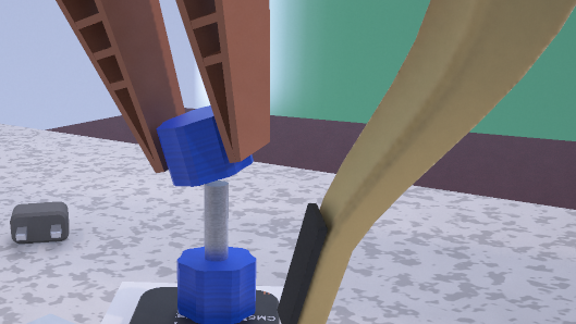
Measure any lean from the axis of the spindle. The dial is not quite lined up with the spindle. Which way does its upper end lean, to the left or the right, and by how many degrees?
To the left, 15°
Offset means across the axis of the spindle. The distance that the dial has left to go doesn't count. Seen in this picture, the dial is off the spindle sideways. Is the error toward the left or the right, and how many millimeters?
Toward the left, 1 mm
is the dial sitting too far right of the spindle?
no
